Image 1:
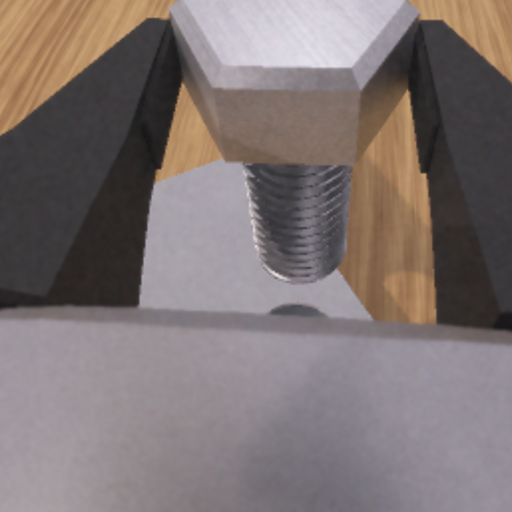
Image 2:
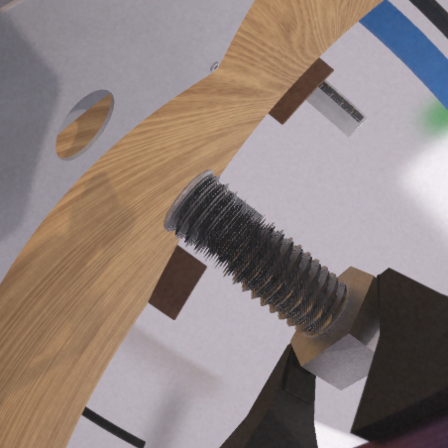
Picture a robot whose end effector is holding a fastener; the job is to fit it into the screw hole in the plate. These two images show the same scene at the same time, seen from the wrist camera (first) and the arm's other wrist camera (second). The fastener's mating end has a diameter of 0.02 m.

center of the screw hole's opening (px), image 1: (295, 336)
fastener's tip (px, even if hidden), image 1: (300, 246)
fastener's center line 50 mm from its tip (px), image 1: (295, 88)
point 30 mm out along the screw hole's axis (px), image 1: (288, 282)
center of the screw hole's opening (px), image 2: (85, 125)
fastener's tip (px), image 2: (186, 197)
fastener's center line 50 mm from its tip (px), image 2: (325, 310)
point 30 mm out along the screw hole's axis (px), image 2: (164, 189)
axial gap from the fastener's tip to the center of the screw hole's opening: 34.4 mm
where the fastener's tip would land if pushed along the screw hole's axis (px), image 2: (99, 128)
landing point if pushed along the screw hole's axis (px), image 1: (307, 313)
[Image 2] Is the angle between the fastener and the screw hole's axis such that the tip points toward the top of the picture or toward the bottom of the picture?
up
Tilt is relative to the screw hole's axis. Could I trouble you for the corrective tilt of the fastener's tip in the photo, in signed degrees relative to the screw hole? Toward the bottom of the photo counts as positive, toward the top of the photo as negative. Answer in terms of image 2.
+3°
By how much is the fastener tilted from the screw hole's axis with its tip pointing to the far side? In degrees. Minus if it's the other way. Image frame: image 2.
+1
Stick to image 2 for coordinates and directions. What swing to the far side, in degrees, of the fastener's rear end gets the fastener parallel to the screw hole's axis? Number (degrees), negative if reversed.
+1
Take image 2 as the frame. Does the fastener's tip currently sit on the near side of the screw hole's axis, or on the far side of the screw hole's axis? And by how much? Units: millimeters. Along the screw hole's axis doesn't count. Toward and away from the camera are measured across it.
far side, 7.2 mm
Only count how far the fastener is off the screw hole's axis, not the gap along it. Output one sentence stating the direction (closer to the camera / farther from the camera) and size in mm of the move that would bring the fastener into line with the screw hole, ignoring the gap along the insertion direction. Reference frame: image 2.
Move it 7.2 mm closer to the camera.
